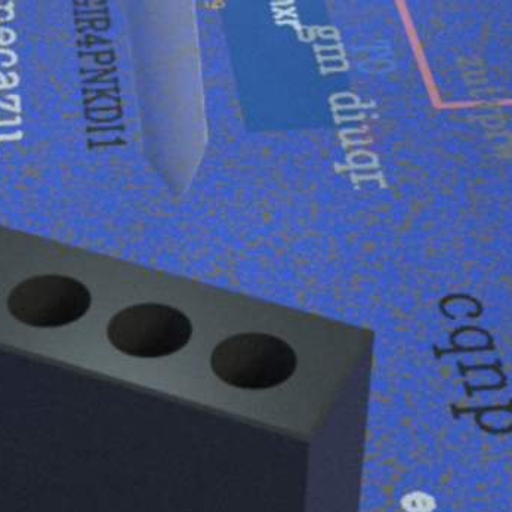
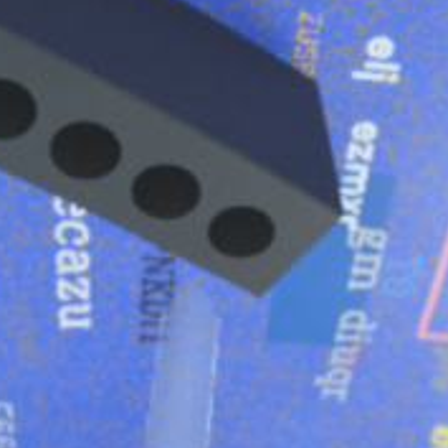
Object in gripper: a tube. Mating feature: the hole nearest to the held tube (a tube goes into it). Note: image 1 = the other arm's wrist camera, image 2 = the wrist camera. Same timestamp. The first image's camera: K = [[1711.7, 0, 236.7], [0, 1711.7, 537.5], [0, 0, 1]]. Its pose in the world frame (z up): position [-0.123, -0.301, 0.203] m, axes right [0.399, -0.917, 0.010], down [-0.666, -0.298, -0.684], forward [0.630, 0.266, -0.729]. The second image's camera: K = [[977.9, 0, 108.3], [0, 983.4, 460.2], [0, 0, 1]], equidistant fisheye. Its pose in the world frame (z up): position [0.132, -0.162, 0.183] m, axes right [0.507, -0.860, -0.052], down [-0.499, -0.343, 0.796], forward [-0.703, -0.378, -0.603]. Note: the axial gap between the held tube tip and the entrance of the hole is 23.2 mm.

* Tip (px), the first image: (179, 190)
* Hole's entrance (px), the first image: (149, 330)
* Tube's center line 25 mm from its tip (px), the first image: (161, 26)
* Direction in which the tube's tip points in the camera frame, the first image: [0.06, 0.64, 0.77]
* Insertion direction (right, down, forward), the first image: [-0.01, 0.68, 0.73]
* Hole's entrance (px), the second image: (166, 192)
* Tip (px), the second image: (194, 282)
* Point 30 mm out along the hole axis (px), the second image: (163, 313)
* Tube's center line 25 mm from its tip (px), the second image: (180, 410)
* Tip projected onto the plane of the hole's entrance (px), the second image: (192, 192)
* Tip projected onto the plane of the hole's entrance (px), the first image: (181, 326)
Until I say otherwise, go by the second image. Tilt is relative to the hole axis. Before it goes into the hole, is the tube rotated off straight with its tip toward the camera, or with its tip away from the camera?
It's rotated with its tip toward the camera.
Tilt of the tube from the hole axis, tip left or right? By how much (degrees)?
Right, 5°
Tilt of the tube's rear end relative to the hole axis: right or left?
Left
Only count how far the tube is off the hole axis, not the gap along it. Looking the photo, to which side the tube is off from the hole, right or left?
Right
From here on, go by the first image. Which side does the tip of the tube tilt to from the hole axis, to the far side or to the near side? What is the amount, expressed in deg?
Far side, 3°
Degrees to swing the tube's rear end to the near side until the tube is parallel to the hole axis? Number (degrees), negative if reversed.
-3
